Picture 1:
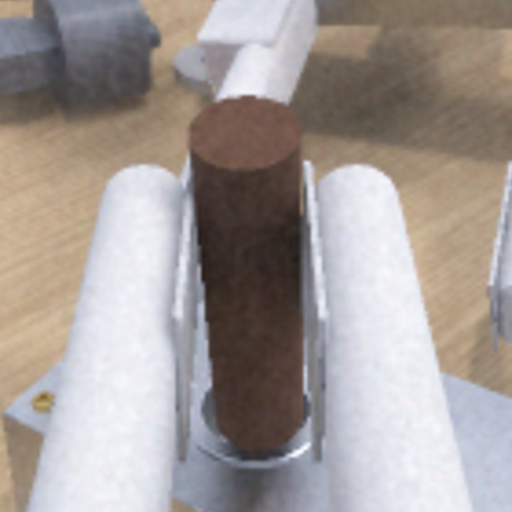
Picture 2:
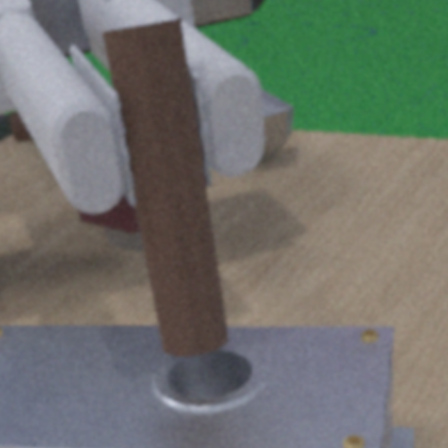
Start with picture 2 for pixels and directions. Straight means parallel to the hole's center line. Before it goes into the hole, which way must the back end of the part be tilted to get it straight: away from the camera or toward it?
The back end must be tilted 11° toward the camera.
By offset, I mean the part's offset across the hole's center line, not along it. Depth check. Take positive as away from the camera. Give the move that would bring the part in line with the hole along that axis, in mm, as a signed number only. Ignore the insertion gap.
-6.0
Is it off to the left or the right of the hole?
left
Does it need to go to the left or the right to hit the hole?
right
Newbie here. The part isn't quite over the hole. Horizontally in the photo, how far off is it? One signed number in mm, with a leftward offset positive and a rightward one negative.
+2.2 mm
